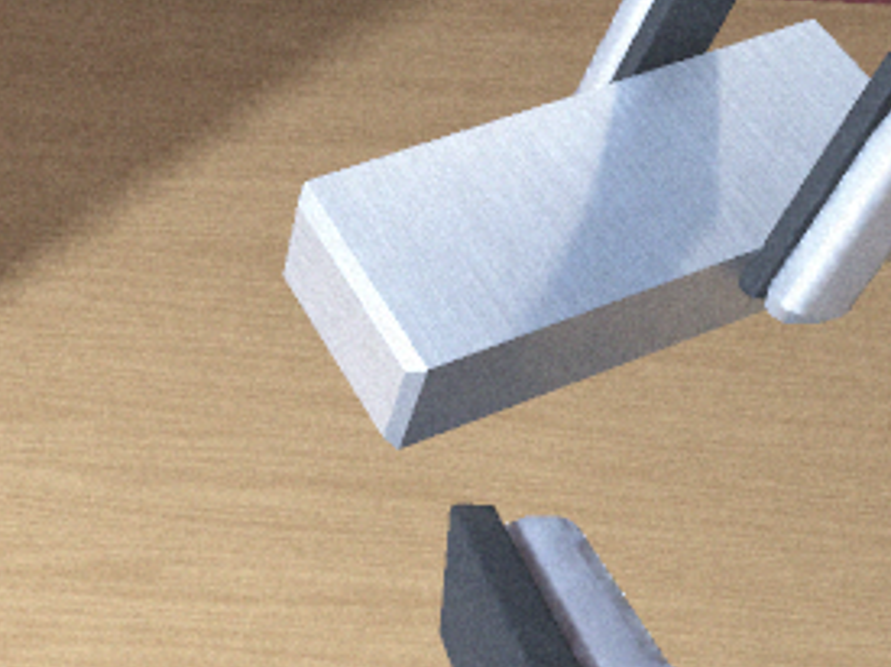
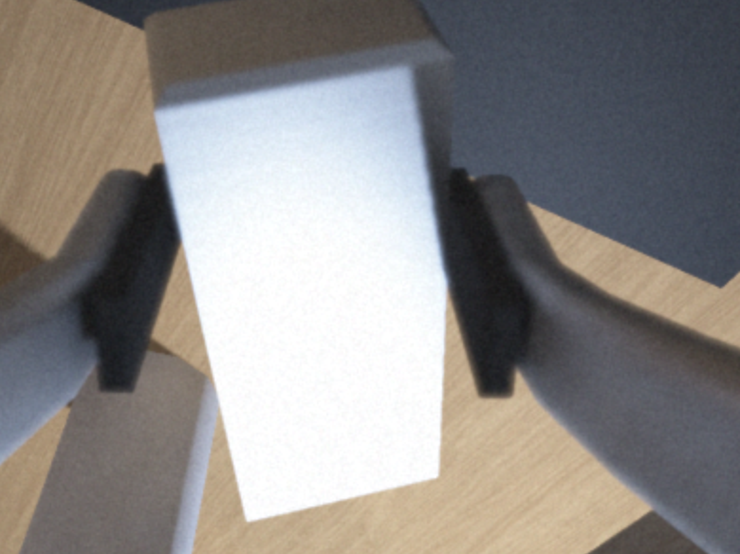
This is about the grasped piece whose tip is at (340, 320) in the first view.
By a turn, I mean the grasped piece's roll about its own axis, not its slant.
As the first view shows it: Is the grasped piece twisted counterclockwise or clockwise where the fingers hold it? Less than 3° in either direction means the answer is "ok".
Clockwise
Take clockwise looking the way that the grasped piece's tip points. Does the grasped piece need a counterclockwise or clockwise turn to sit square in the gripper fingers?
Clockwise
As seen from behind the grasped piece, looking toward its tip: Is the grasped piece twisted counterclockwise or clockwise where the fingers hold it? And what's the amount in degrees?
Counterclockwise, 12°
